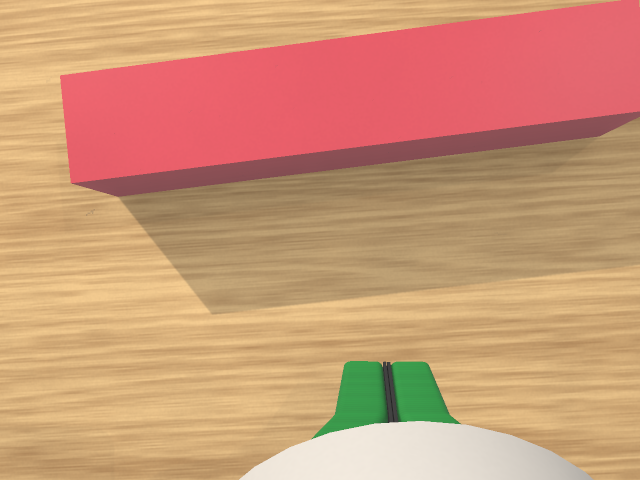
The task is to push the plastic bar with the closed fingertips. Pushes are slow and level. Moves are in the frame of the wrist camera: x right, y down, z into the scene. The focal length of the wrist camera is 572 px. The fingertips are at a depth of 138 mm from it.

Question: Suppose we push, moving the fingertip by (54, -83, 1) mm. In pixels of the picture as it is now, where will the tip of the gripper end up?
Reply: (608, 46)

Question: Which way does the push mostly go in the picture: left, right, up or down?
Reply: up

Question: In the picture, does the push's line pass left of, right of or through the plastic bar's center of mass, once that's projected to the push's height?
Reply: Right of it

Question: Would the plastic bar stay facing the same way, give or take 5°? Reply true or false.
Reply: false
